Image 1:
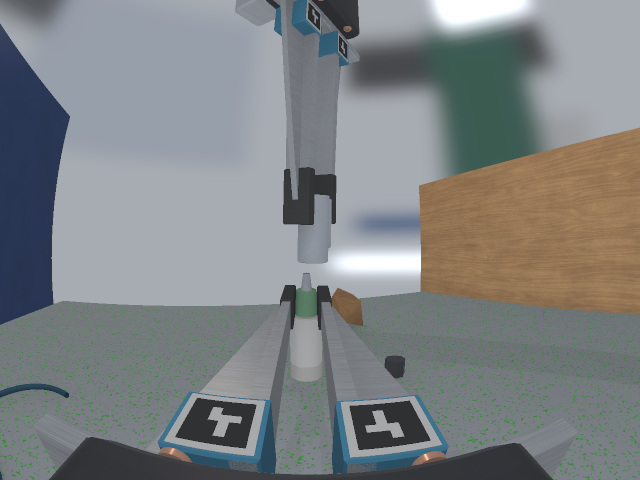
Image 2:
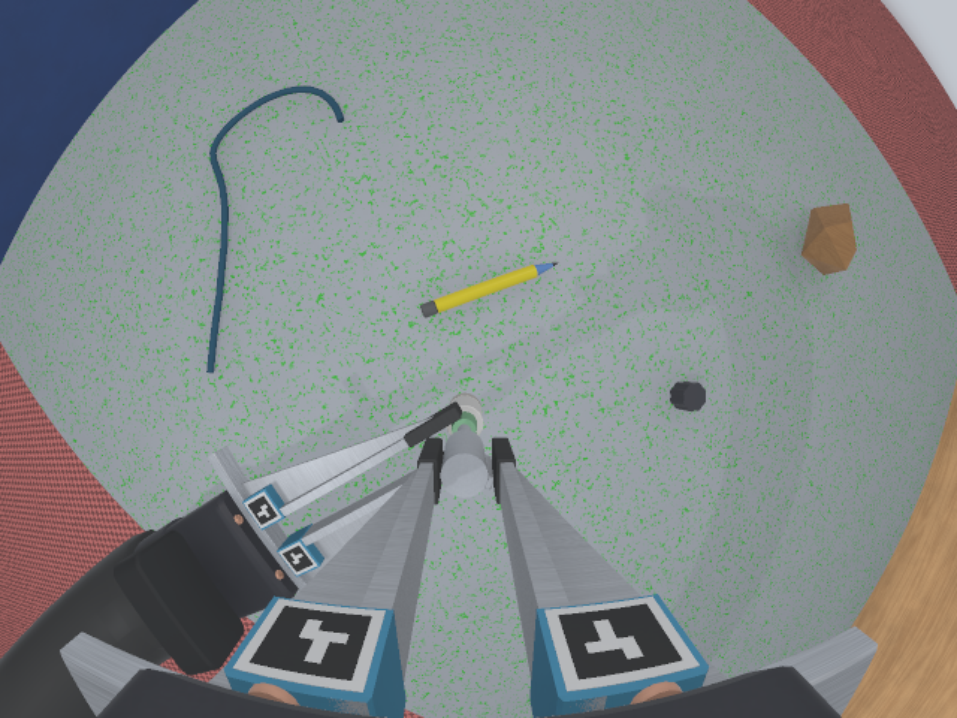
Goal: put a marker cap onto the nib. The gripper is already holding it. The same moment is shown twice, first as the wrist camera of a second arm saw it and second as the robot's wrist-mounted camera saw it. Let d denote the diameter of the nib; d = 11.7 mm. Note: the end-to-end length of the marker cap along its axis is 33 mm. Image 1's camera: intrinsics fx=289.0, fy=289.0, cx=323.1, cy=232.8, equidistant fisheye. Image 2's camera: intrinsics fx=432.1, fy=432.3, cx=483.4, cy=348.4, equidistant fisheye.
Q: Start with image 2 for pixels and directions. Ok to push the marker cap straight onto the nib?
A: Not yet. Move the marker cap 3 mm toward the top of the picture. Then slide it straight on.
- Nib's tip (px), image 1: (306, 273)
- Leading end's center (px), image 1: (312, 261)
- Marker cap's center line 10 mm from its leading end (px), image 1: (313, 241)
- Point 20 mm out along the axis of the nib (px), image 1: (307, 234)
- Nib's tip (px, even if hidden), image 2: (464, 435)
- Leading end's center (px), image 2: (464, 448)
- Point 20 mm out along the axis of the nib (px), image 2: (463, 449)
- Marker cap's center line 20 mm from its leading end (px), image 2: (464, 463)
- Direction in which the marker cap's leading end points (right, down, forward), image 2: [-0.04, -0.05, 1.00]
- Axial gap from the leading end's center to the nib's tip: 6 mm
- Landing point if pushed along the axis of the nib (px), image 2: (464, 444)
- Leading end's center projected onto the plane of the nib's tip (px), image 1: (312, 274)
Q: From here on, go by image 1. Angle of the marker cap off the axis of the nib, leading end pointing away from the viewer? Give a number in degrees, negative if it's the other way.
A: 0
